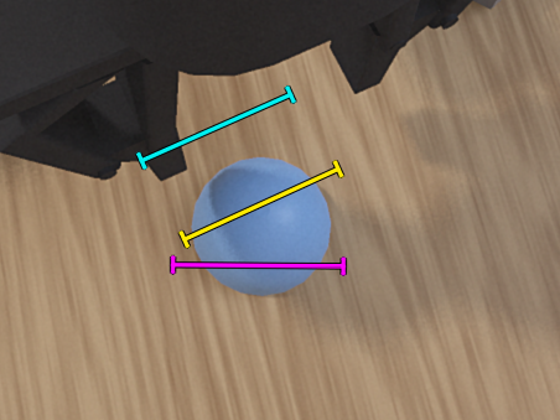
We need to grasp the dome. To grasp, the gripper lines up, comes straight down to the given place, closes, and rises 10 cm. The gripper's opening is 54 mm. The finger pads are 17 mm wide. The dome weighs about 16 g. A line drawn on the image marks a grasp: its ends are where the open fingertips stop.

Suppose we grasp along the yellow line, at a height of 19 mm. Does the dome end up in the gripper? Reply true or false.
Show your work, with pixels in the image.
Open fingertips: (184, 239) and (338, 168)
Way in: clear.
The fingers overlap it by 5 mm from their tips.
They meet a corner or a slope.
That's too steep for friction to hold.
Answer: false
